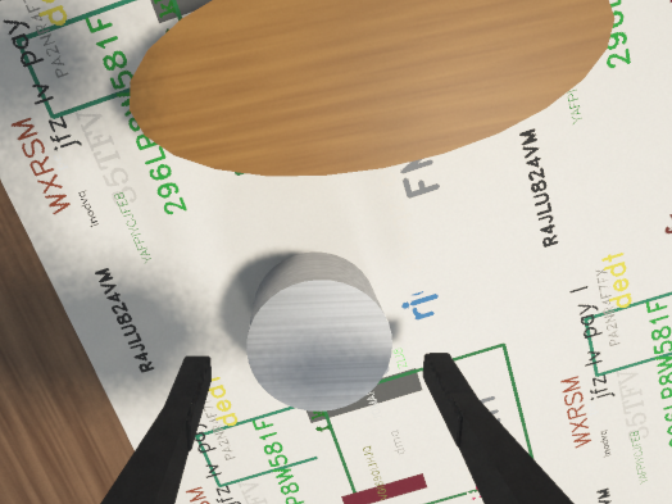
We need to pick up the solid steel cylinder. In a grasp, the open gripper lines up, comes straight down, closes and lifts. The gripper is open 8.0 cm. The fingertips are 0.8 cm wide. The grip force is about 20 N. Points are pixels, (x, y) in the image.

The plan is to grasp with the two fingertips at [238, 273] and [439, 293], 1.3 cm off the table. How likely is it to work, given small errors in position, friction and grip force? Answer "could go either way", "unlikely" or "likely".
could go either way
